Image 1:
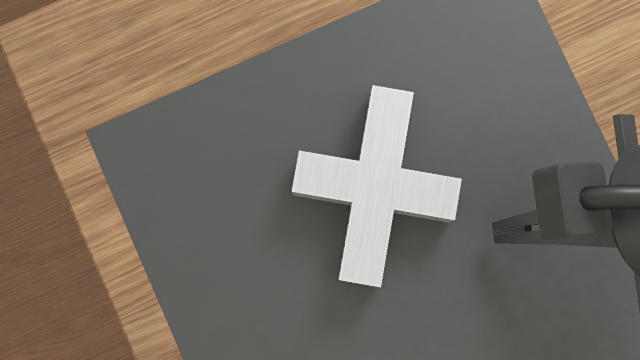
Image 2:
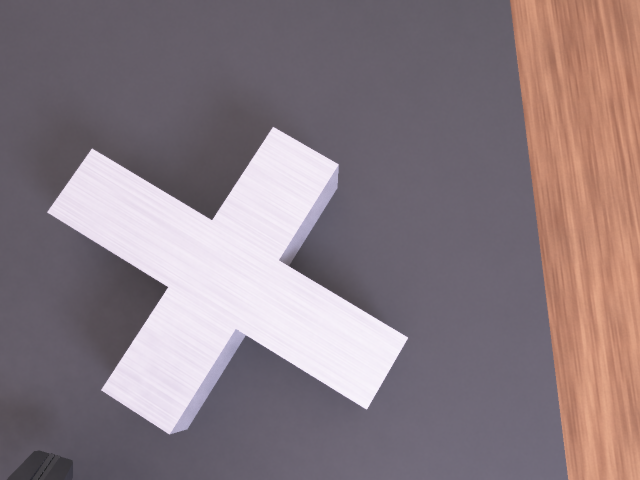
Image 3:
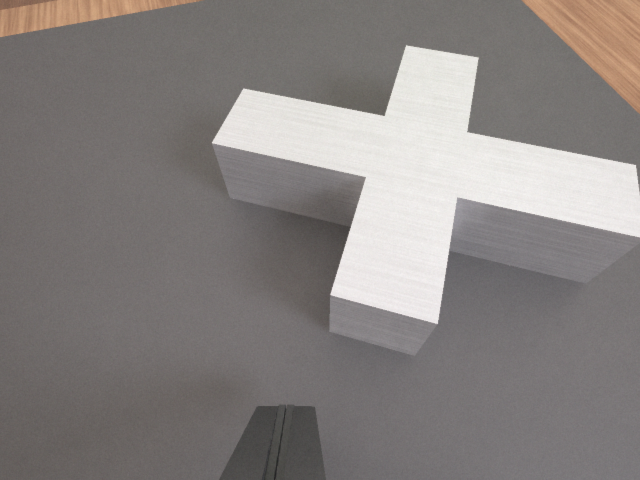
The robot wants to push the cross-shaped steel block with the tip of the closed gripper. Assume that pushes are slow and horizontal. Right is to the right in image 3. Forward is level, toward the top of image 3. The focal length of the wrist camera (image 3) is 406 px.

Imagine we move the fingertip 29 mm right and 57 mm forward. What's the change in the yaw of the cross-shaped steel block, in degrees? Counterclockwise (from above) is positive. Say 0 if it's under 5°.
0

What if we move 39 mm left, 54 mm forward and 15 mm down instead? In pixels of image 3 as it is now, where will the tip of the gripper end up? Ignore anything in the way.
(188, 260)

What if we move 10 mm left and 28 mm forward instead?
(257, 315)

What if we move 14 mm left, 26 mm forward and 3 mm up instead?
(239, 317)

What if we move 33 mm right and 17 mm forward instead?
(404, 350)
